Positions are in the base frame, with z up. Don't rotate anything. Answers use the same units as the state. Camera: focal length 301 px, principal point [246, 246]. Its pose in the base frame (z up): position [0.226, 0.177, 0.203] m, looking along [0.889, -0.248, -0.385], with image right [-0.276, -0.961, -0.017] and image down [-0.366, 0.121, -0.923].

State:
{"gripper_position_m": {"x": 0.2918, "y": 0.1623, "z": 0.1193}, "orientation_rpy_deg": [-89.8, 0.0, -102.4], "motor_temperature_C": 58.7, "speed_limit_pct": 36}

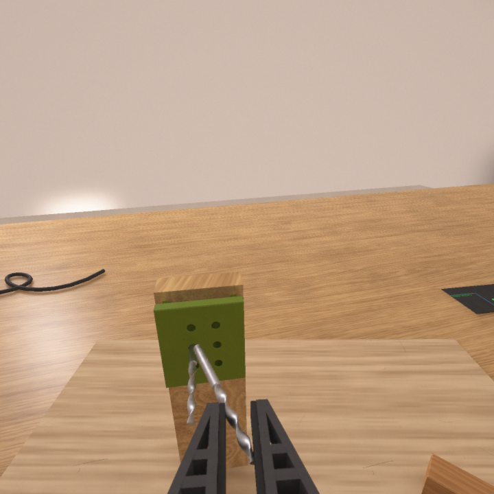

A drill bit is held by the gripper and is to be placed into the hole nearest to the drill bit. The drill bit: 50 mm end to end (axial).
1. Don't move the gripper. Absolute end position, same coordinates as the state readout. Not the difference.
{"x": 0.2918, "y": 0.1623, "z": 0.1193}
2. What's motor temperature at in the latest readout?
58.7 C
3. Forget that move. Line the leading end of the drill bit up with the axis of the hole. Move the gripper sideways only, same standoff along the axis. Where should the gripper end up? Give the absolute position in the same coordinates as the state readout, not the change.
{"x": 0.2921, "y": 0.1649, "z": 0.1198}
